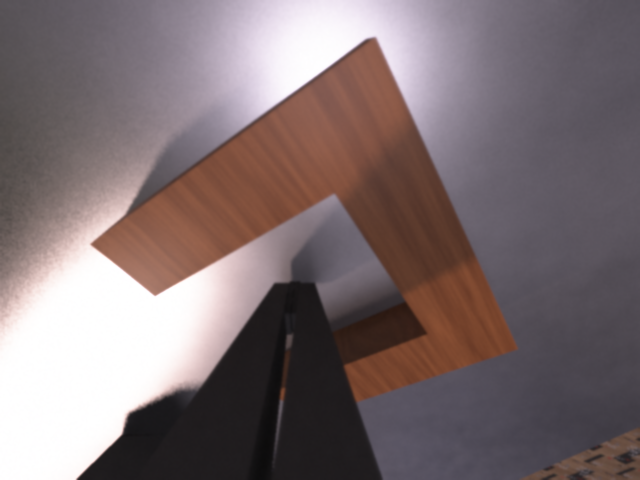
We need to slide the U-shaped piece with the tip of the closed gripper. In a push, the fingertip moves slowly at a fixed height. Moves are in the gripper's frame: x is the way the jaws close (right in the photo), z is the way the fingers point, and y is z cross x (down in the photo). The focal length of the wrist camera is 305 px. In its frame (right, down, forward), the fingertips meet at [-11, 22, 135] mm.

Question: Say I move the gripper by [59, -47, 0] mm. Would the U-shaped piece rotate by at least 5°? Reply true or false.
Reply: false
